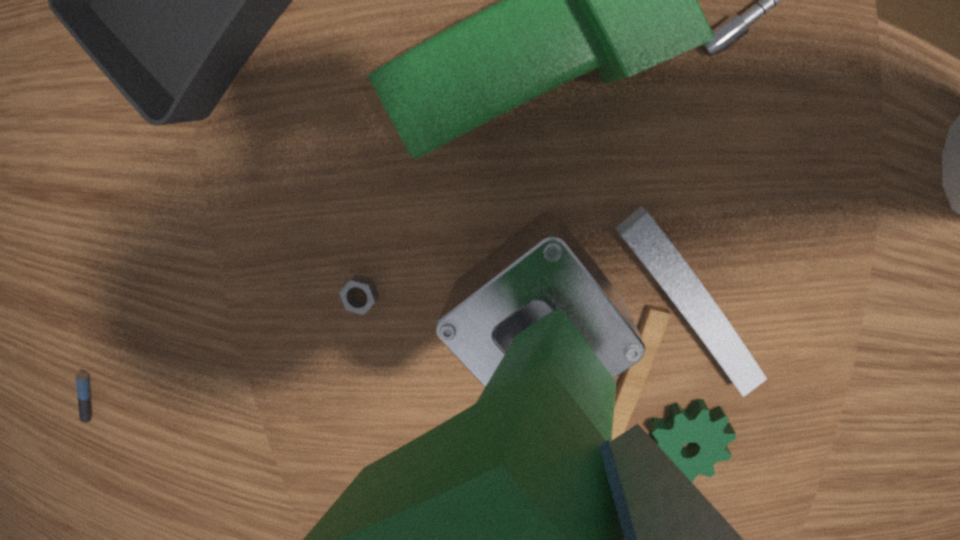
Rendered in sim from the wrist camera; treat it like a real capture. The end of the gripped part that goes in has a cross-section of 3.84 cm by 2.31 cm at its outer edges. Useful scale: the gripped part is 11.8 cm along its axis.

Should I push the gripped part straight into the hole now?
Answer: No. Tilt the gripped part's tail end 10° right and 5° to the far side, pivoting on its tip. Shift the gripped part 7.0 mm left and 1.7 mm to the far side. Then guide it straight in.
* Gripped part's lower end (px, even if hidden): (565, 363)
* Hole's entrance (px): (545, 352)
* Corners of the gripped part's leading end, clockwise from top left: (512, 339), (559, 307), (617, 386), (570, 414)
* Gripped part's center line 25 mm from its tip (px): (555, 394)
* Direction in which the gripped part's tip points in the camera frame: [0.27, -0.24, 0.93]
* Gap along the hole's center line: 13.5 mm
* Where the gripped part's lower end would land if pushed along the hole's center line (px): (563, 346)
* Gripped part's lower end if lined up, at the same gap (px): (546, 369)
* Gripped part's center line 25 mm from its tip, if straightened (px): (569, 400)
